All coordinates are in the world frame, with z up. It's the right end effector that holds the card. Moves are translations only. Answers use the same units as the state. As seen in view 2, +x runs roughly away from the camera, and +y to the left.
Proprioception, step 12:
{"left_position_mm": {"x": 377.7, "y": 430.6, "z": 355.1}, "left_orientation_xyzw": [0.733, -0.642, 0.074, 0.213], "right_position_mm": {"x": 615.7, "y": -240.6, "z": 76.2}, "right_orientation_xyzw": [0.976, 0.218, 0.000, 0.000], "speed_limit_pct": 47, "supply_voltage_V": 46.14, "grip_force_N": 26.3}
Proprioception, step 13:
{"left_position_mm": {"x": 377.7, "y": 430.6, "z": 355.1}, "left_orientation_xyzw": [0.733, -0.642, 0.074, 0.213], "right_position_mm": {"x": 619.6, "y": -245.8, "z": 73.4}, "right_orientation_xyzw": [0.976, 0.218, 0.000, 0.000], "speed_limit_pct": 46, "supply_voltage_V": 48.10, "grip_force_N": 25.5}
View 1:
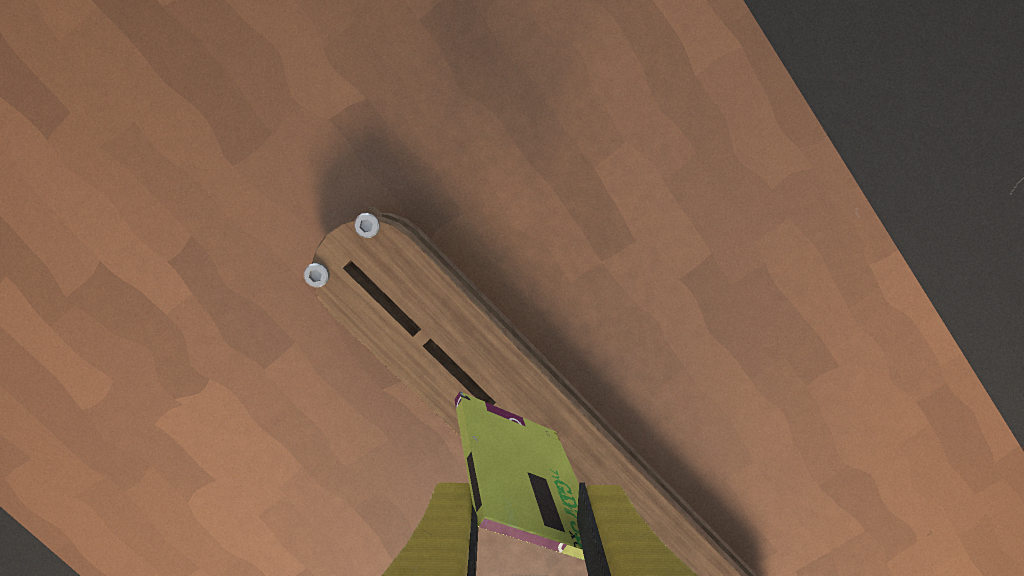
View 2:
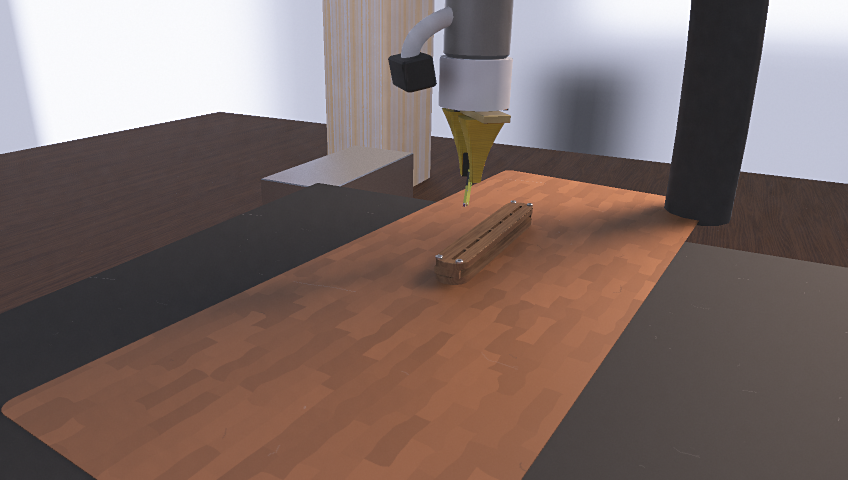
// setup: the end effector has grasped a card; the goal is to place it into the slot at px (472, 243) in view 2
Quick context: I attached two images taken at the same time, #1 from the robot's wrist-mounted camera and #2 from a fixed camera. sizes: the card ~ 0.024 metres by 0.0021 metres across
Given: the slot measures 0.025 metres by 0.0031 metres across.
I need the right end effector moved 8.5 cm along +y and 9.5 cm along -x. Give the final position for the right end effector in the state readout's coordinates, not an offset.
{"x": 524.6, "y": -160.8, "z": 73.4}
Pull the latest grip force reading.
25.5 N
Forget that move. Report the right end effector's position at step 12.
{"x": 615.7, "y": -240.6, "z": 76.2}
